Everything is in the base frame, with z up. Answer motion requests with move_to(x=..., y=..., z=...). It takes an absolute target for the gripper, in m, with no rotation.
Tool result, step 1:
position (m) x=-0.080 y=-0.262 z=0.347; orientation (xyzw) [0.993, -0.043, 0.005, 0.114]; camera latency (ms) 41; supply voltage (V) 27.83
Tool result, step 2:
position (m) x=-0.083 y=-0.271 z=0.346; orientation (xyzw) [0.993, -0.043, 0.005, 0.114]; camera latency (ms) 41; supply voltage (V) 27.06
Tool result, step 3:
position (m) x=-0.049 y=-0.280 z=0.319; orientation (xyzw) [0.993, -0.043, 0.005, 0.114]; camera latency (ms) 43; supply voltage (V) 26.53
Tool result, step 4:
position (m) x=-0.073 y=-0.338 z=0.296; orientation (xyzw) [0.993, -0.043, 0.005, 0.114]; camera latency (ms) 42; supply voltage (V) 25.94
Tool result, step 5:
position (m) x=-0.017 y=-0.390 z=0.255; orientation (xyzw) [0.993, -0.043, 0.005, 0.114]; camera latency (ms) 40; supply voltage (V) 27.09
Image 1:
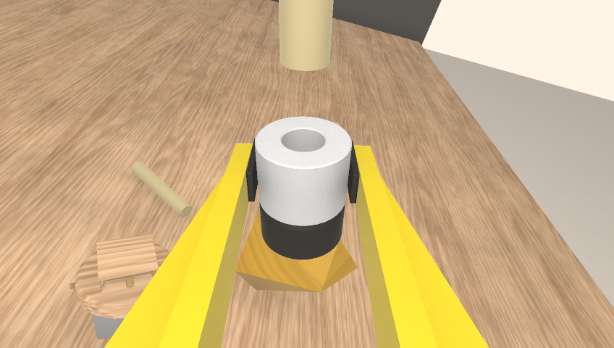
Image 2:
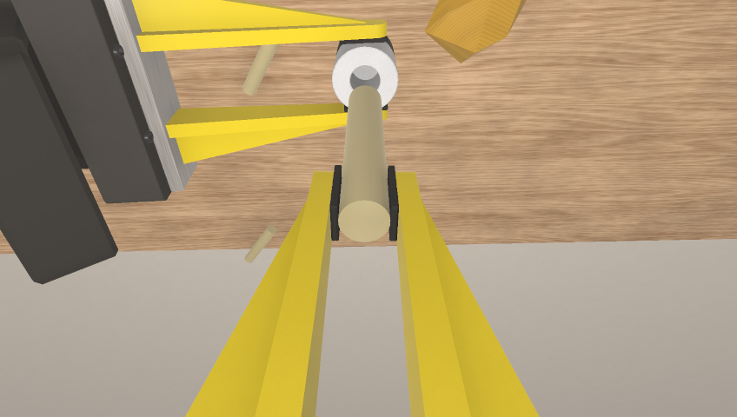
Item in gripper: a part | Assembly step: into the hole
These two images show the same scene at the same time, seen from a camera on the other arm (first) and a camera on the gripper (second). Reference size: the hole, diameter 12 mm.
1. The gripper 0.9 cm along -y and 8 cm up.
move_to(x=-0.017, y=-0.399, z=0.335)
